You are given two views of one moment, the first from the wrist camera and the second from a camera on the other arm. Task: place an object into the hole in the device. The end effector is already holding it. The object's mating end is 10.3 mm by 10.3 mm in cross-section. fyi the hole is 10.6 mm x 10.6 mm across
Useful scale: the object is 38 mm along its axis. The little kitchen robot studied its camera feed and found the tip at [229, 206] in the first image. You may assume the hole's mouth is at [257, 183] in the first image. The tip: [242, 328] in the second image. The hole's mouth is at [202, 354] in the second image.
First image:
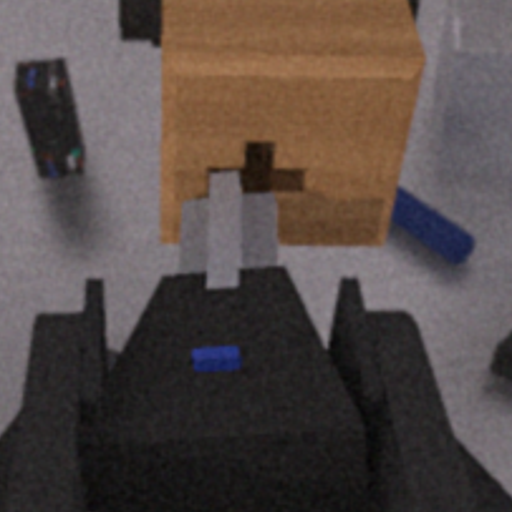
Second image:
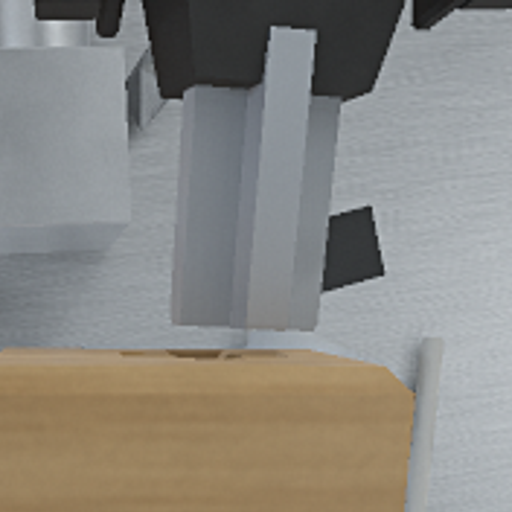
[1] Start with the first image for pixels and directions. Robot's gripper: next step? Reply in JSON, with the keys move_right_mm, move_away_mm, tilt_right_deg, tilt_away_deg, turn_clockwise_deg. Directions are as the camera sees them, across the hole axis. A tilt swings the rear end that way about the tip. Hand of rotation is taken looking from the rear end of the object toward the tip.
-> {"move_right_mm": 3.3, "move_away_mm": -1.6, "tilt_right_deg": 2, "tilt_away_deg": 0, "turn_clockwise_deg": 10}
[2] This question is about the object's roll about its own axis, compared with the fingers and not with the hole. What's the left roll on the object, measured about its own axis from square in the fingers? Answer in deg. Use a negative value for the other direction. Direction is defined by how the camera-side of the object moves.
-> 10
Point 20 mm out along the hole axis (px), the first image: [269, 312]
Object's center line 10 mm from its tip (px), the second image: [255, 176]
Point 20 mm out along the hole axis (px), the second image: [213, 34]
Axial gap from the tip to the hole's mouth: 2 mm
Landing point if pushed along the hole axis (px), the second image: [241, 353]
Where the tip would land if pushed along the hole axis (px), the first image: [229, 196]
